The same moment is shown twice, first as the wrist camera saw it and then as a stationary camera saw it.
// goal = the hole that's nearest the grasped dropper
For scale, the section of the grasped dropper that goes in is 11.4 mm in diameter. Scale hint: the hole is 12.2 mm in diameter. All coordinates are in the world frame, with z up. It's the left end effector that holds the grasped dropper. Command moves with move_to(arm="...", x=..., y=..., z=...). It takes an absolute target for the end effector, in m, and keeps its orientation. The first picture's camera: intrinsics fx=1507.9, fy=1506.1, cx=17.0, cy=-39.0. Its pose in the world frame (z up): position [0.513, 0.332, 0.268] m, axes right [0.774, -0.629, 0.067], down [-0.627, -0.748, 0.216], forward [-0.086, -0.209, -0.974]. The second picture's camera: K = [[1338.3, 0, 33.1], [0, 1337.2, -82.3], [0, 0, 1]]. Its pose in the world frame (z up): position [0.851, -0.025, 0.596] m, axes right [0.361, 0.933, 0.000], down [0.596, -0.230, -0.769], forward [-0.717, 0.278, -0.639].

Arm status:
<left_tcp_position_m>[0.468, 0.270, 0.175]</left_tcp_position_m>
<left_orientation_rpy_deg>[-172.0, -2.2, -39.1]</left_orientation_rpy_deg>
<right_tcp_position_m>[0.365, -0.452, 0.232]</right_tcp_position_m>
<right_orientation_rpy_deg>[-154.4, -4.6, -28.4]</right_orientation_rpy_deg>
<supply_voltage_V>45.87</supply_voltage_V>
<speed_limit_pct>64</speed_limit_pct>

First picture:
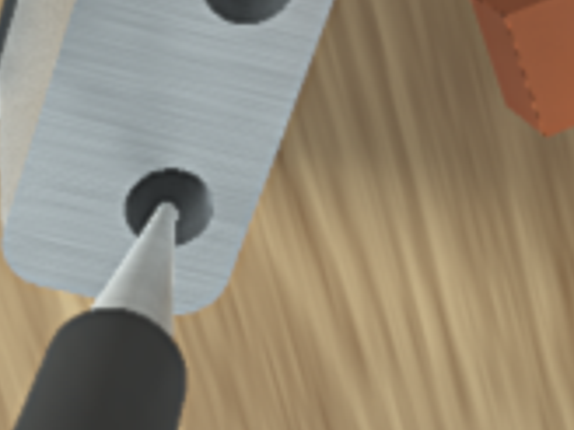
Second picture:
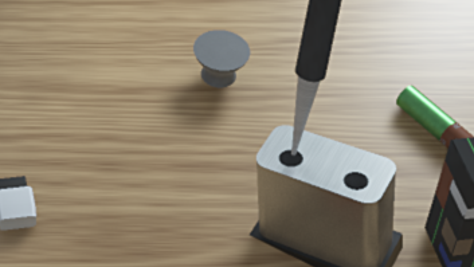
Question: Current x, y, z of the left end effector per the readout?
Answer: [0.468, 0.270, 0.175]
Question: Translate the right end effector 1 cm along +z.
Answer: move_to(arm="right", x=0.365, y=-0.452, z=0.242)
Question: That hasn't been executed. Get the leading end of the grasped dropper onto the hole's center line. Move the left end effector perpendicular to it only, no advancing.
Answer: move_to(arm="left", x=0.468, y=0.269, z=0.175)
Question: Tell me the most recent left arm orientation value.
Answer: [-172.0, -2.2, -39.1]
